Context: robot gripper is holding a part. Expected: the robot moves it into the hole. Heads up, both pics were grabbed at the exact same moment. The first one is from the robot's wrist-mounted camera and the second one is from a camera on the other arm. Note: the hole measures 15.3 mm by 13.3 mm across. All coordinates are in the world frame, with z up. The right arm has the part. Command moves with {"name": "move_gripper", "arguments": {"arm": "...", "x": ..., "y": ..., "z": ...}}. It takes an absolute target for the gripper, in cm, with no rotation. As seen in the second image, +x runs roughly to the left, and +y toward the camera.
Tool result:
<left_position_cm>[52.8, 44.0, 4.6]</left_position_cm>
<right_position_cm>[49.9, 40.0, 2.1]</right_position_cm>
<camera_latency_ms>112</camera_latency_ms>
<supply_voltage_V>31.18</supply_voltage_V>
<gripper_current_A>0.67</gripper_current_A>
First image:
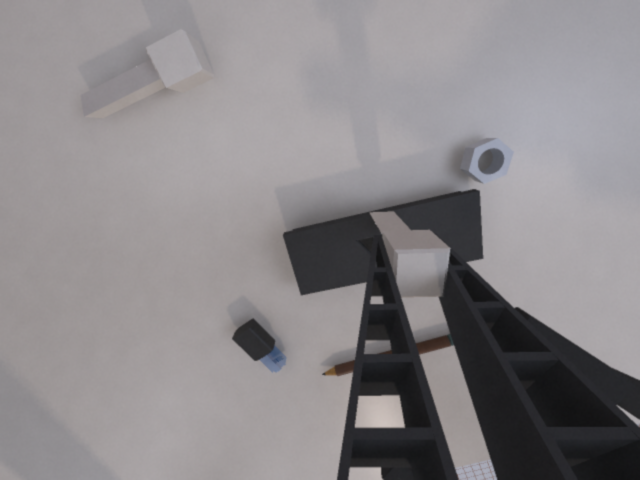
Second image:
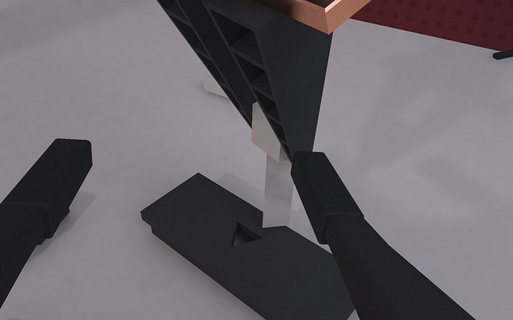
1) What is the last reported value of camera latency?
112 ms
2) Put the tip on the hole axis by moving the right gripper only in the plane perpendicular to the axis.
{"name": "move_gripper", "arguments": {"arm": "right", "x": 51.3, "y": 40.8, "z": 2.1}}
